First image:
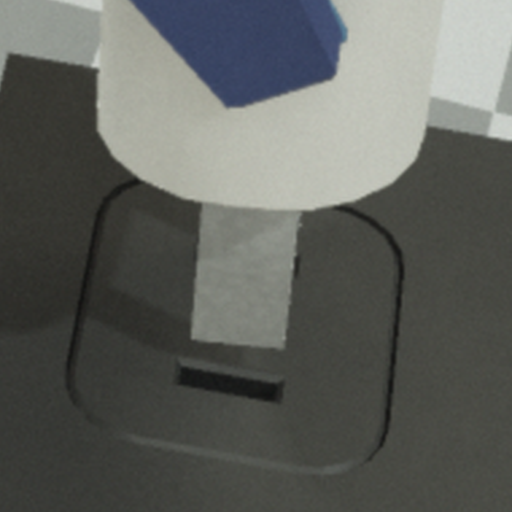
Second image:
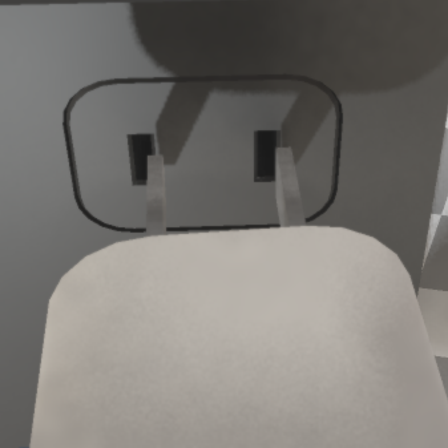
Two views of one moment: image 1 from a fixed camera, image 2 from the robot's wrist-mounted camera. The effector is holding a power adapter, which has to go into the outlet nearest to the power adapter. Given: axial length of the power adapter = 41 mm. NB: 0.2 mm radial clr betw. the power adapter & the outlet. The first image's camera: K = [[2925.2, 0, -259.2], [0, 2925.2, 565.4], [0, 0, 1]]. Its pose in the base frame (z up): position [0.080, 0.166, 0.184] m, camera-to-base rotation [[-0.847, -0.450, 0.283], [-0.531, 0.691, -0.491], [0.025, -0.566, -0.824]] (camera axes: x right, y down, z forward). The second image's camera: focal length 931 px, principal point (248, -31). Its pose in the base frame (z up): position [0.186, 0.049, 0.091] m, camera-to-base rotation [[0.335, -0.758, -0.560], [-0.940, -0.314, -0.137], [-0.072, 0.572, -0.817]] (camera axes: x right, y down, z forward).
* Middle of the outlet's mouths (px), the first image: (238, 317)
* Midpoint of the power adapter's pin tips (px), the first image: (246, 282)
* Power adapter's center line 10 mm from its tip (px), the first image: (257, 168)
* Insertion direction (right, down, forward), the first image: [-0.05, 0.65, 0.76]
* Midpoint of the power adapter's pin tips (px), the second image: (220, 173)
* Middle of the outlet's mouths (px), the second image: (205, 158)
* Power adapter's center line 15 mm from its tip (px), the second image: (229, 289)
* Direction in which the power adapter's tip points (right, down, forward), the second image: [-0.08, -0.48, 0.87]
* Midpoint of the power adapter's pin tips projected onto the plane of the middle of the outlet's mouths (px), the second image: (220, 158)
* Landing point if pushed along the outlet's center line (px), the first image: (241, 302)
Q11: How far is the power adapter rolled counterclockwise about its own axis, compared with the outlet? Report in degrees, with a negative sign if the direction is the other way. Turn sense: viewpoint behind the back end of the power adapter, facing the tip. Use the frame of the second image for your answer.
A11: 0.0
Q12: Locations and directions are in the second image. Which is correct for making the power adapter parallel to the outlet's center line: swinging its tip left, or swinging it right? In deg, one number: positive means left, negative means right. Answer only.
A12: -2.5
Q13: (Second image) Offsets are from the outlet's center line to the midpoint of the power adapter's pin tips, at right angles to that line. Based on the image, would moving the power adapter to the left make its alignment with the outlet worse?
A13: No
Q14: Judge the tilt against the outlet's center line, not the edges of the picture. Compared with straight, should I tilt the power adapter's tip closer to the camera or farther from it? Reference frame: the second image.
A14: Closer to the camera.
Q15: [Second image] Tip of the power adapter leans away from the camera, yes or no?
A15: Yes
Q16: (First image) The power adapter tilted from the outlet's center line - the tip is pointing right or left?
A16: Right
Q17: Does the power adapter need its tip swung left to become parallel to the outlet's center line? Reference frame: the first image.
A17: Yes
